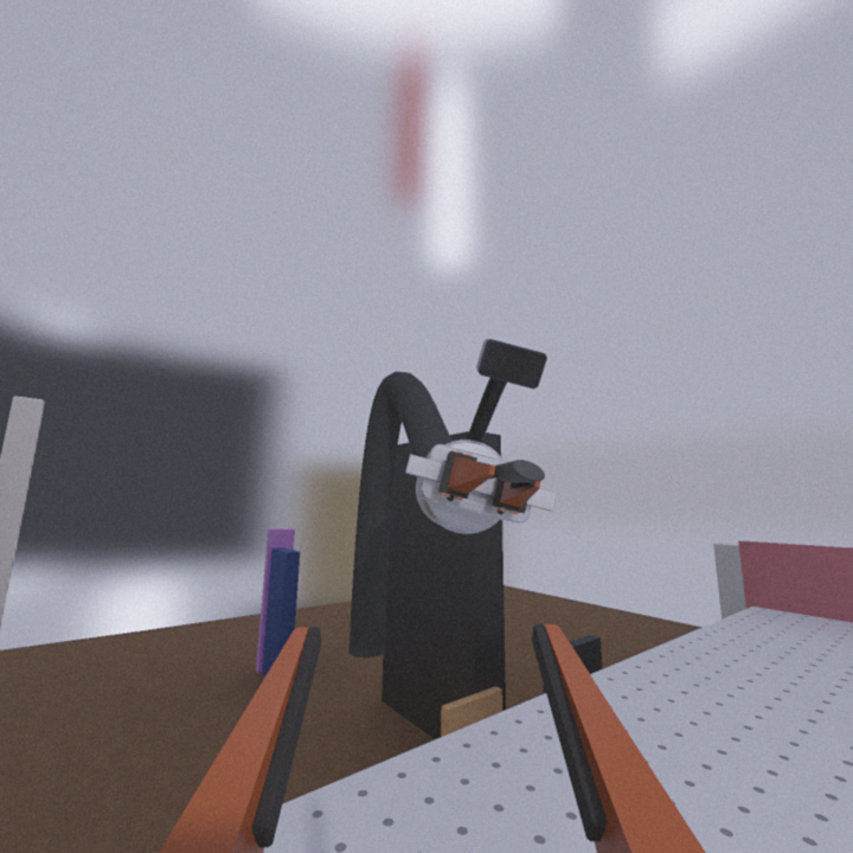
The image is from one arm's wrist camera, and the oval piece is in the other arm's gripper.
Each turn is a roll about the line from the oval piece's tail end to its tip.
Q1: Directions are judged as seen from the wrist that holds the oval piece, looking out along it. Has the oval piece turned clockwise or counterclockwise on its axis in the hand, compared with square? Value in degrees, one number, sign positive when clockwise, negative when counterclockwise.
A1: -8

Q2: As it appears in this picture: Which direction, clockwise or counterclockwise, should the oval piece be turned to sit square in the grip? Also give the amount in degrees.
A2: Counterclockwise, 8°
